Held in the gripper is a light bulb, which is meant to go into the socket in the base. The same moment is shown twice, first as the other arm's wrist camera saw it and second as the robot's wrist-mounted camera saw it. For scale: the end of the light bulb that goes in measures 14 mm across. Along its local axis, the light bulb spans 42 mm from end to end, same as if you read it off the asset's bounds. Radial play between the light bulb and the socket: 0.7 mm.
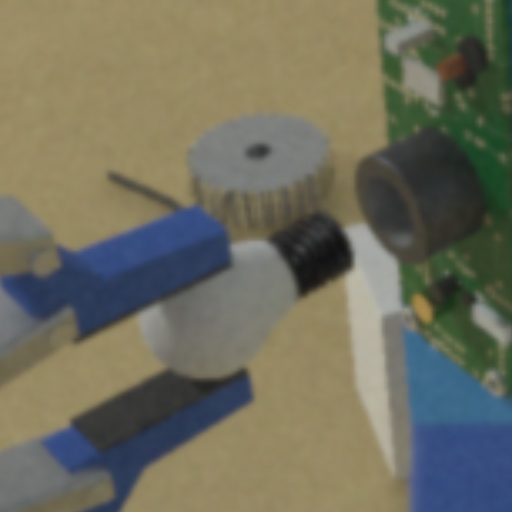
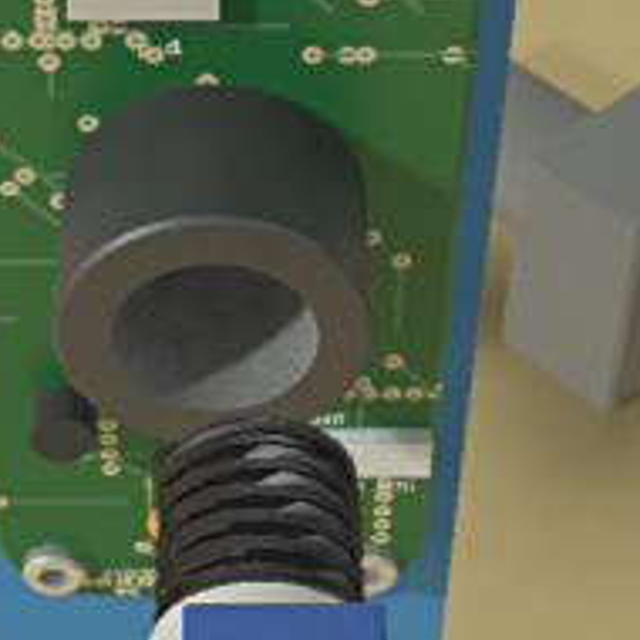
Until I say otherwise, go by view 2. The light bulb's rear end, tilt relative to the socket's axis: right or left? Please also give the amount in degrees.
0°
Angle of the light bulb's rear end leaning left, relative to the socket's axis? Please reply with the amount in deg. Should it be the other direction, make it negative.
0
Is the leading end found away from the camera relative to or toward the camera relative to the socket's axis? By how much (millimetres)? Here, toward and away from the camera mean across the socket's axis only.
toward, 2 mm
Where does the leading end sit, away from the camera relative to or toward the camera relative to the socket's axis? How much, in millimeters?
toward, 2 mm
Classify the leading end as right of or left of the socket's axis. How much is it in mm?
right, 3 mm
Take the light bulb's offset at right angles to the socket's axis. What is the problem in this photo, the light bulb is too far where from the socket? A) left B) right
B
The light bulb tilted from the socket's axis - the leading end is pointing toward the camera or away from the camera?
toward
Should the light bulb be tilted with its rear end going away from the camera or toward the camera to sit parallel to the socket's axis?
toward
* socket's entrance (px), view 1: (389, 211)
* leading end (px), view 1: (334, 240)
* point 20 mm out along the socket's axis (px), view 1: (307, 253)
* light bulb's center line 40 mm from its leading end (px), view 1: (157, 338)
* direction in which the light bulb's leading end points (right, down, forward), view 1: [0.77, -0.44, 0.46]
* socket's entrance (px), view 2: (214, 339)
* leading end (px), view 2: (258, 476)
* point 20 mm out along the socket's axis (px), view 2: (212, 550)
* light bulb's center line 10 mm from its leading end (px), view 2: (260, 595)
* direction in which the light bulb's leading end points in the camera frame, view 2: [0.00, -0.77, 0.64]
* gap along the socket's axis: 15 mm
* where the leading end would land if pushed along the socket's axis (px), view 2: (256, 316)
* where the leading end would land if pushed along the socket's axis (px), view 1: (398, 208)
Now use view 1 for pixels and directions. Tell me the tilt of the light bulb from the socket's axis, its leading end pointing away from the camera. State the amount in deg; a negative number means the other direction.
-2
